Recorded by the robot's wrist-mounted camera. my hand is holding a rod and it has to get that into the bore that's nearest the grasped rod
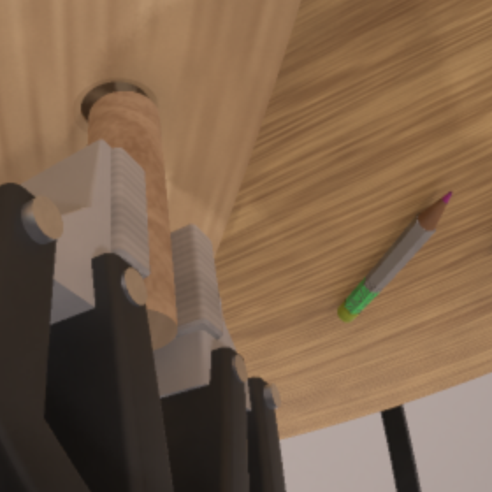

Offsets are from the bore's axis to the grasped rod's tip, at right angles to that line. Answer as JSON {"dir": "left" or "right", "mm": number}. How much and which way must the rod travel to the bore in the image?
{"dir": "left", "mm": 1.5}

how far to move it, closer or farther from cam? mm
farther, 1.4 mm

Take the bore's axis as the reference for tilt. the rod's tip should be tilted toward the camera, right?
yes

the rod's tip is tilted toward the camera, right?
no
